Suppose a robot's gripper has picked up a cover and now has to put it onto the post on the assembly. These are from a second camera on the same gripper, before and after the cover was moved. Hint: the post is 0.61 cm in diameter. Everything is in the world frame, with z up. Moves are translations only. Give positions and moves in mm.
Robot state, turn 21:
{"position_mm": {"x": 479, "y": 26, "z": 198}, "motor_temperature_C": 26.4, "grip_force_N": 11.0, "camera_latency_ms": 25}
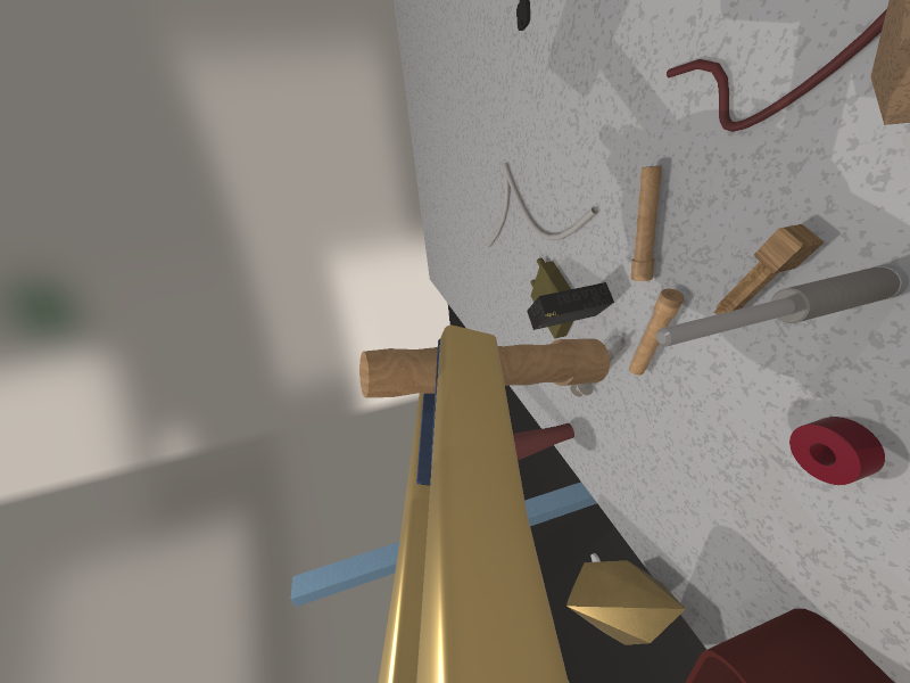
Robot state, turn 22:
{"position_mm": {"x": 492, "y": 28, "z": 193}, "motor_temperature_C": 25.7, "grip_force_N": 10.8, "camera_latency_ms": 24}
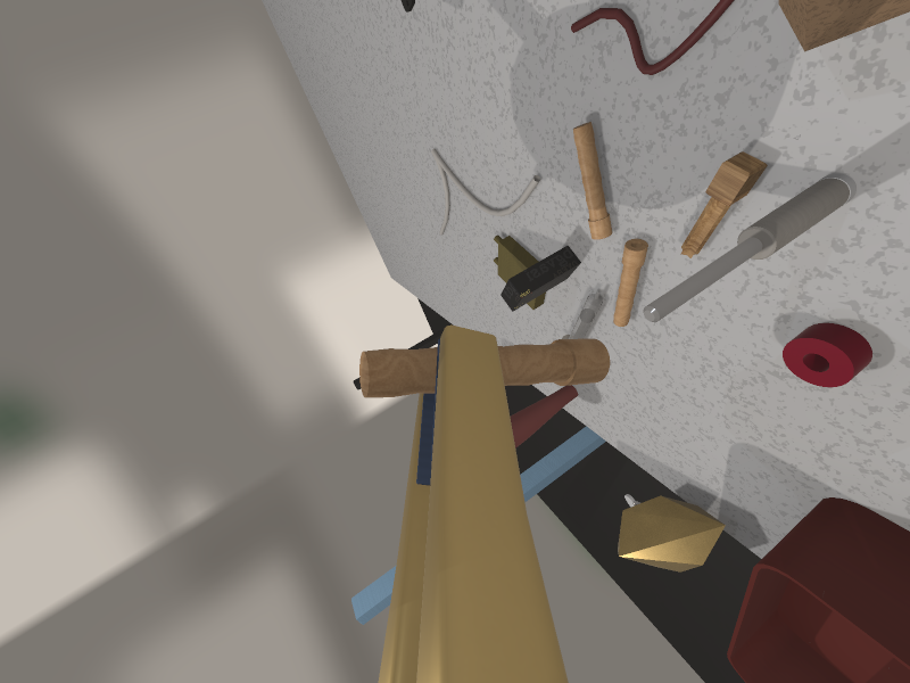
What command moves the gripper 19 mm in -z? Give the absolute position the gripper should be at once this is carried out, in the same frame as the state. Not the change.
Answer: {"x": 492, "y": 28, "z": 174}
